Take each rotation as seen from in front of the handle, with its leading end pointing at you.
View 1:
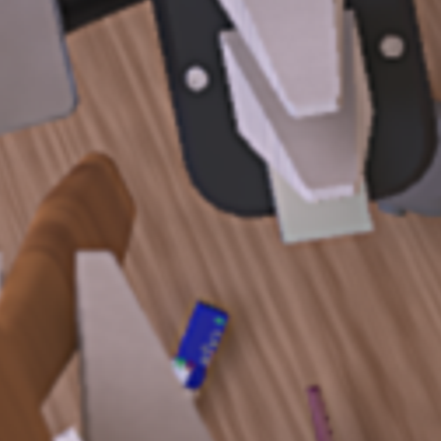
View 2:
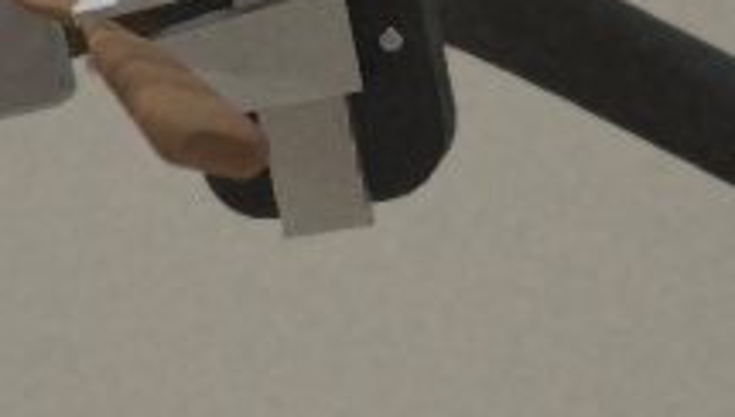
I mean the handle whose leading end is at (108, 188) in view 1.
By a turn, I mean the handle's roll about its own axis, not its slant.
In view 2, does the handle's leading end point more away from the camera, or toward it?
Toward
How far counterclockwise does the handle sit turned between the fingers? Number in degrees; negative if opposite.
-26
